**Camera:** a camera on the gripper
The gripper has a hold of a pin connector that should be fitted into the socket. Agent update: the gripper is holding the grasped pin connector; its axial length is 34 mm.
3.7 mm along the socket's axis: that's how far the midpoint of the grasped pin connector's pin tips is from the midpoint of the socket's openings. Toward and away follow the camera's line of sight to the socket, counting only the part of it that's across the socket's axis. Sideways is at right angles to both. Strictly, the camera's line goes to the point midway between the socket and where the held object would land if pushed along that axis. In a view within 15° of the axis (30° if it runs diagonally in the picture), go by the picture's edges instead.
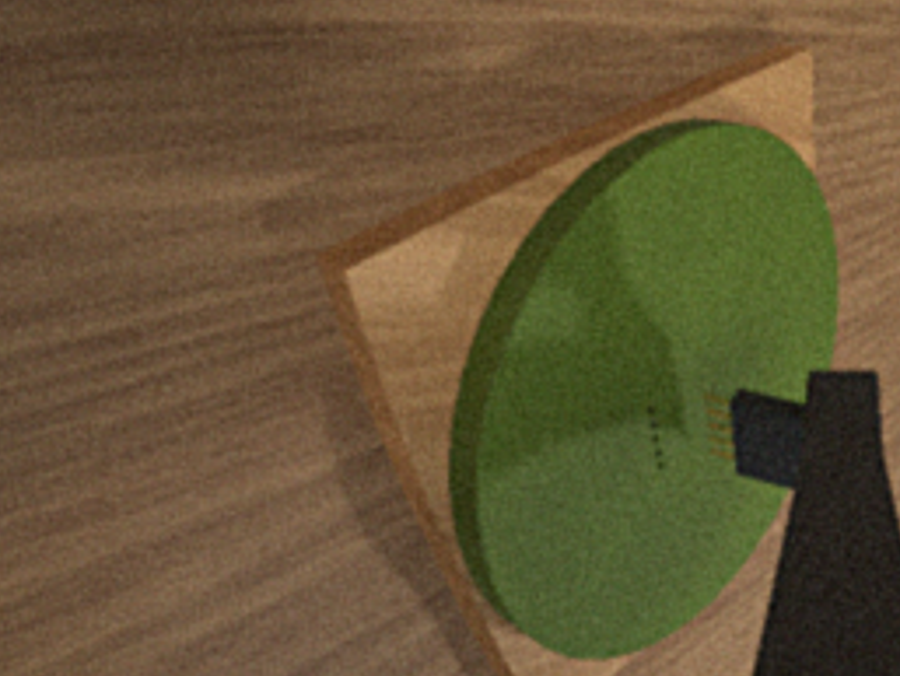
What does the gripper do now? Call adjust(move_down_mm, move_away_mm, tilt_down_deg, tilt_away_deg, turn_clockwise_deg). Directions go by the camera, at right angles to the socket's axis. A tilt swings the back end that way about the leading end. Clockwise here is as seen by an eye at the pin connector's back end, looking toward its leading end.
adjust(6.4, -9.0, 7, -6, -1)
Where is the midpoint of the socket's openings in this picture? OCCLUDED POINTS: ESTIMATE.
x=656, y=438
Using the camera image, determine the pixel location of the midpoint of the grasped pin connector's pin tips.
x=708, y=424
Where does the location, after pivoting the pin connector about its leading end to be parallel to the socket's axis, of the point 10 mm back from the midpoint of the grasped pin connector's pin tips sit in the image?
x=751, y=441
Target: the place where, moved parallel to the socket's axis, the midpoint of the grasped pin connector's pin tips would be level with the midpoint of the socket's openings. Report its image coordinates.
x=692, y=418
